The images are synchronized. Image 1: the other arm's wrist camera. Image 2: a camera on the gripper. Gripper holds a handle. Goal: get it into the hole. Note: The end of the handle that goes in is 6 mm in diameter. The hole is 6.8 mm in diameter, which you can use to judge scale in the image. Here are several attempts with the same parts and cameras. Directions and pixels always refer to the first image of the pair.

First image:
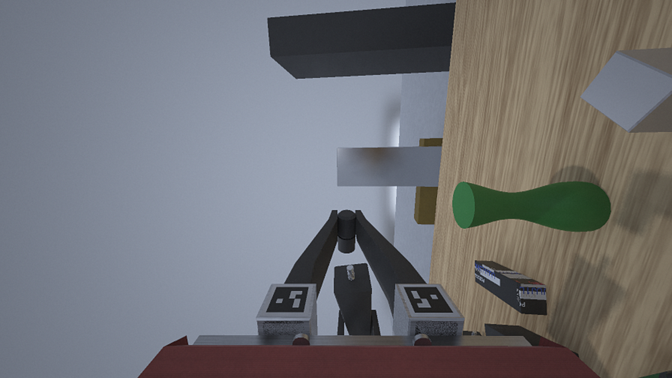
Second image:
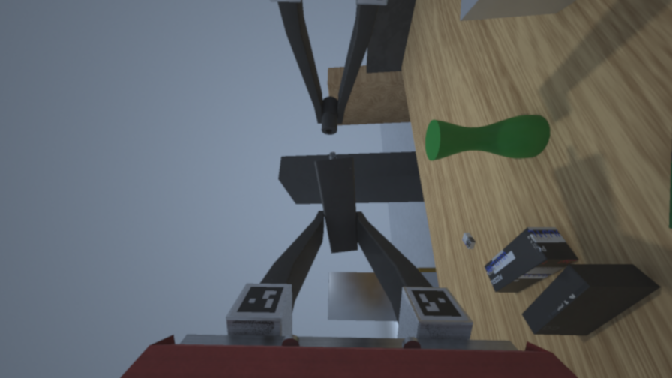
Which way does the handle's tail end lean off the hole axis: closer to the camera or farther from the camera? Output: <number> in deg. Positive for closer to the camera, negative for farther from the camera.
-1
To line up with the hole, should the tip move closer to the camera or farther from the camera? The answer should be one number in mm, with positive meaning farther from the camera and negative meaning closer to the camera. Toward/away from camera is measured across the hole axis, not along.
-1.0
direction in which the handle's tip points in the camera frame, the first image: [-0.15, -0.90, -0.40]
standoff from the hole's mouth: 21.4 mm

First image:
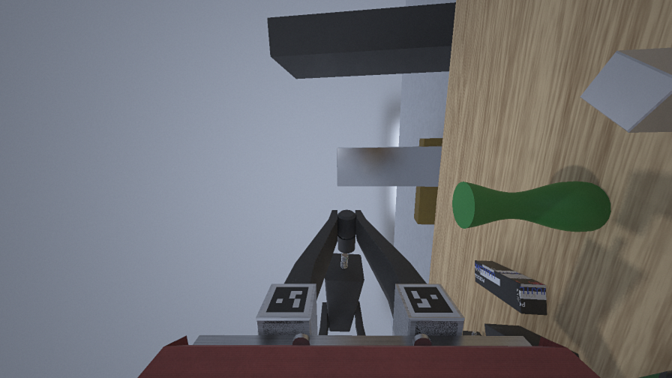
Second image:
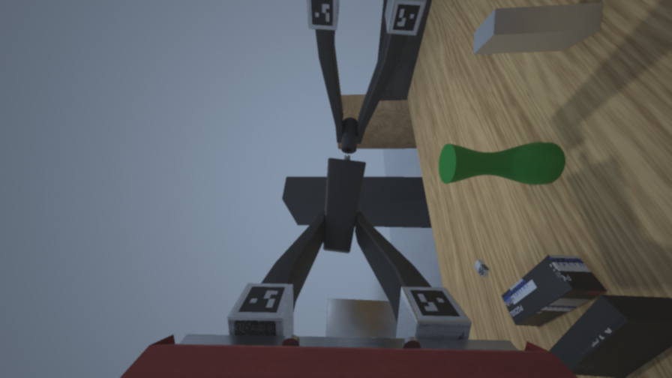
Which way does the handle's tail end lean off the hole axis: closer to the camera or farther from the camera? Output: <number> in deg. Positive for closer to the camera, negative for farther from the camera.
-1
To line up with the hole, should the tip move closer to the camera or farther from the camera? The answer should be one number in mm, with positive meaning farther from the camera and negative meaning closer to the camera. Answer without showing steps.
0.5
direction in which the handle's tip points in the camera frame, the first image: [0.05, -0.91, -0.41]
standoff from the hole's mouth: 6.9 mm

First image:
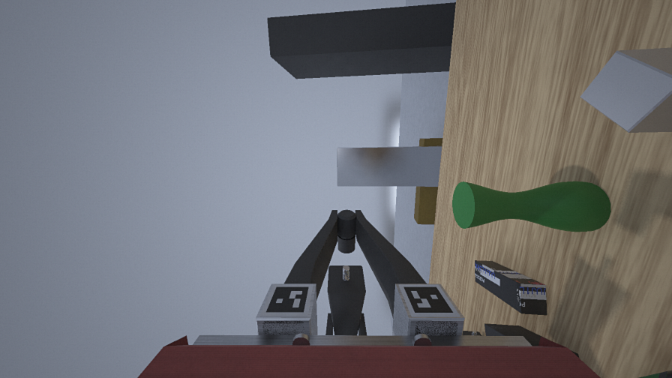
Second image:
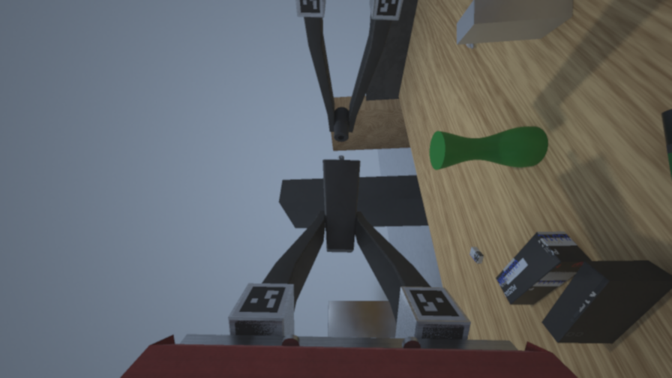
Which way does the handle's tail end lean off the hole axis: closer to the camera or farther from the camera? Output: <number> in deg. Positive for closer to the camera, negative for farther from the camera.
0
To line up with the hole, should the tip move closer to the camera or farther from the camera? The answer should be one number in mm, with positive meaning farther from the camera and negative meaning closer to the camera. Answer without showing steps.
0.0
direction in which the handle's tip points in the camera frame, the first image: [-0.01, -0.92, -0.39]
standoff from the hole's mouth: 21.1 mm

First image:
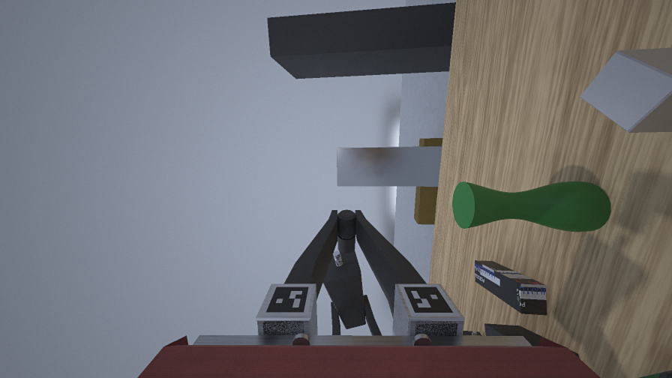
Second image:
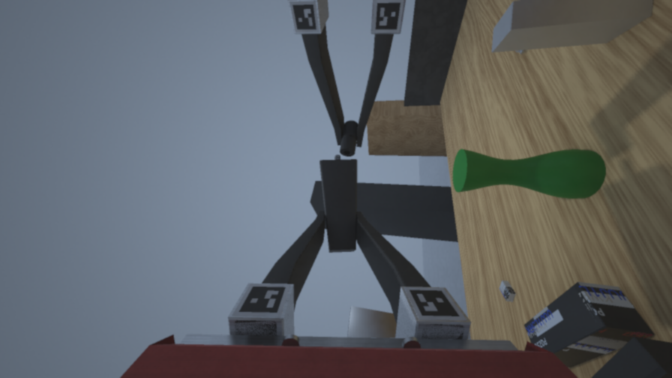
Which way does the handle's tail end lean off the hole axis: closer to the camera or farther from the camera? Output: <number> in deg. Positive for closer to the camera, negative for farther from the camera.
-2
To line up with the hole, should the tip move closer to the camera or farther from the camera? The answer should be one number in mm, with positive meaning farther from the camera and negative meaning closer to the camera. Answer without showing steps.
0.6
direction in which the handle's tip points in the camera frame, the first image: [-0.21, -0.88, -0.42]
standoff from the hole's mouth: 4.7 mm

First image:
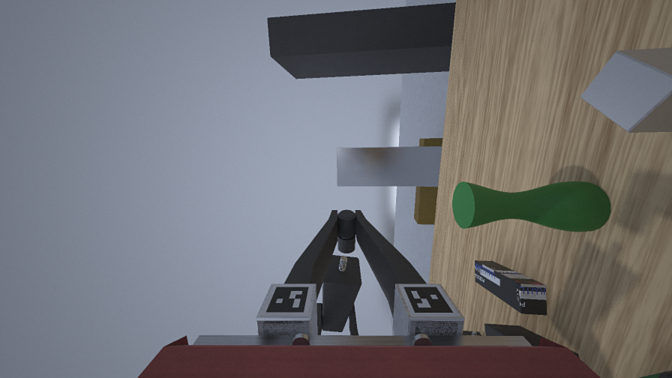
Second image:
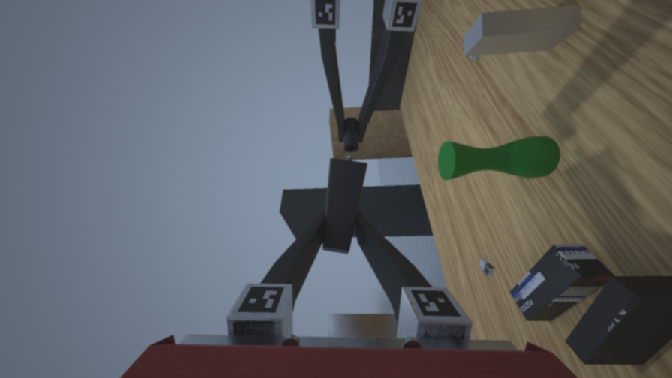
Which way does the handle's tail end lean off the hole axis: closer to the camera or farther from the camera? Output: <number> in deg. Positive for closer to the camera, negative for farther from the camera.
-2
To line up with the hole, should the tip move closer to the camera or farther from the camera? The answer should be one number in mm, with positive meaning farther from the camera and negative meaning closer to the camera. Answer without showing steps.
0.1
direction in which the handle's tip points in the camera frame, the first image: [0.12, -0.90, -0.43]
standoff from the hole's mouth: 10.5 mm

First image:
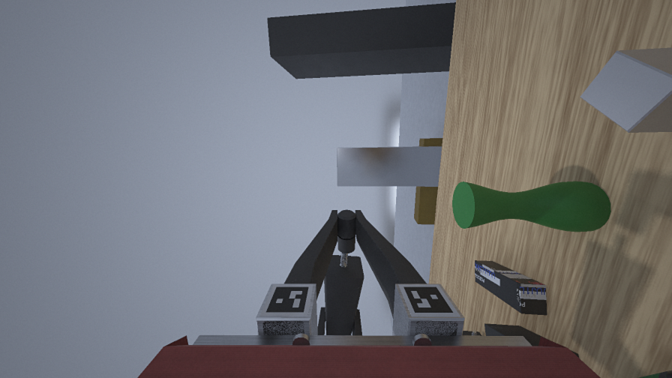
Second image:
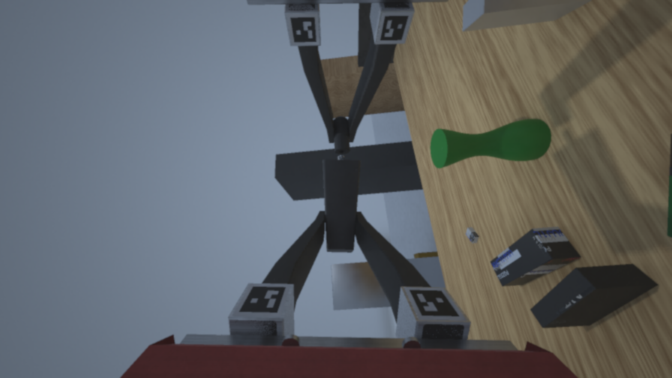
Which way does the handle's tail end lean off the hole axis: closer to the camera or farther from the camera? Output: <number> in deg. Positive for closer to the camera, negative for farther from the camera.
10
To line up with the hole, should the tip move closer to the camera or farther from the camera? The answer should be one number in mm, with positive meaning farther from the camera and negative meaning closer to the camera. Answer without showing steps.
-0.3
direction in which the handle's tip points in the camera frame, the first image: [0.07, -0.97, -0.24]
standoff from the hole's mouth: 4.9 mm
